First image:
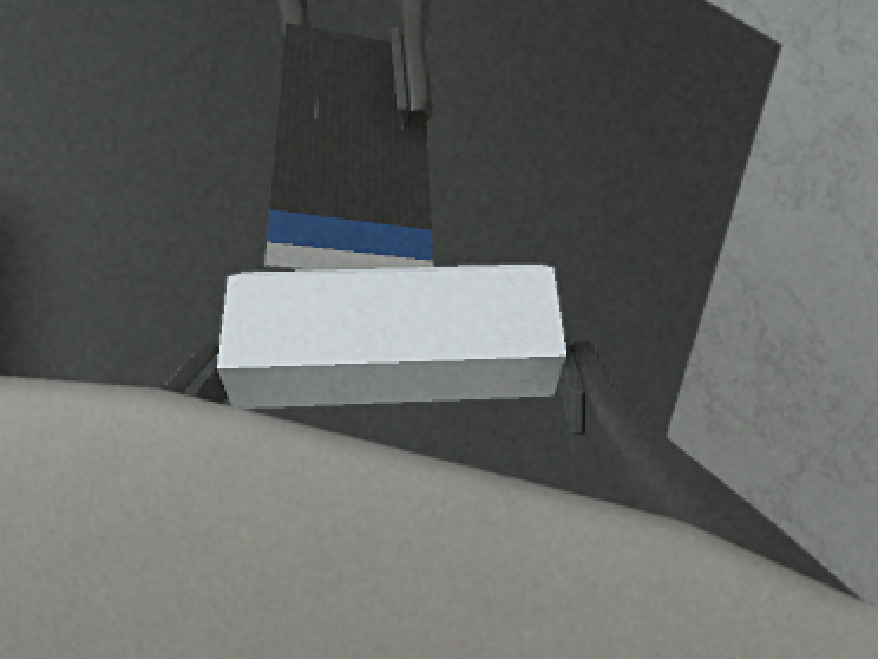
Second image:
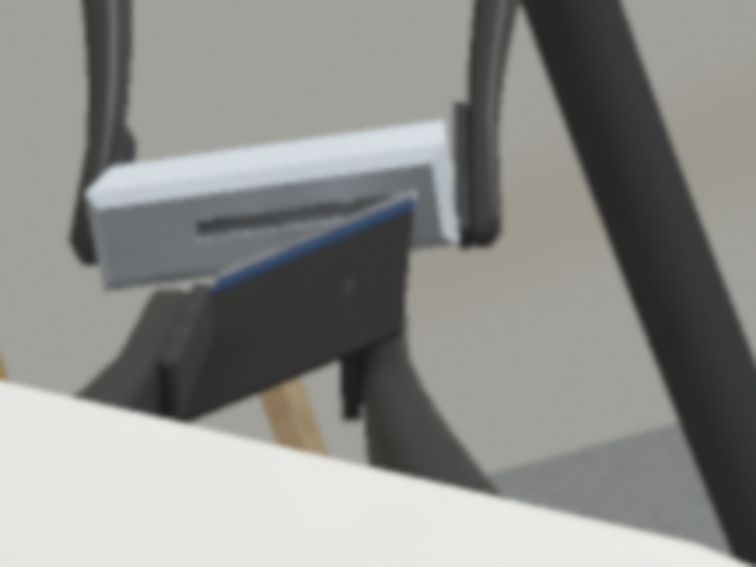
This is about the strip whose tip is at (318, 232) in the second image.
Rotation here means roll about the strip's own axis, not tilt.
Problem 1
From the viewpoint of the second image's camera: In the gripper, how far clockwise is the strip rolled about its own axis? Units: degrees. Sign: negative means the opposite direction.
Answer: -23
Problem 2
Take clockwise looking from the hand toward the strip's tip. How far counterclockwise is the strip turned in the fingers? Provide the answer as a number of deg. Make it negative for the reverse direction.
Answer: +23
